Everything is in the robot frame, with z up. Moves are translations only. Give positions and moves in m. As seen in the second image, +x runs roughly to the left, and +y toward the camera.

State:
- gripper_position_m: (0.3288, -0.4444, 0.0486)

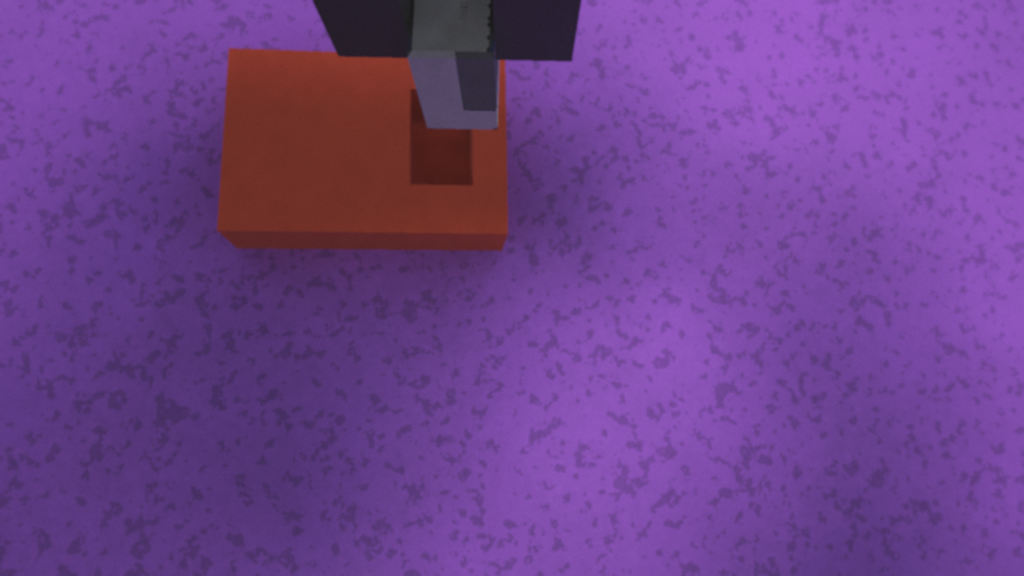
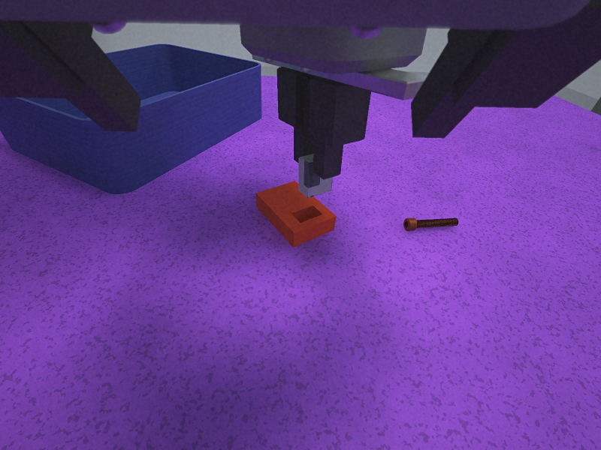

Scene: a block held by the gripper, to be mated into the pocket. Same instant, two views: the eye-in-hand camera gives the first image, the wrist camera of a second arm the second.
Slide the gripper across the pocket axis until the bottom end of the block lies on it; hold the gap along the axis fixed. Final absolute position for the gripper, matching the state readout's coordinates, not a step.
(0.3324, -0.4461, 0.0486)
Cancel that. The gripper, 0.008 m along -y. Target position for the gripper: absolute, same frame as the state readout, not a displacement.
(0.3288, -0.4524, 0.0486)
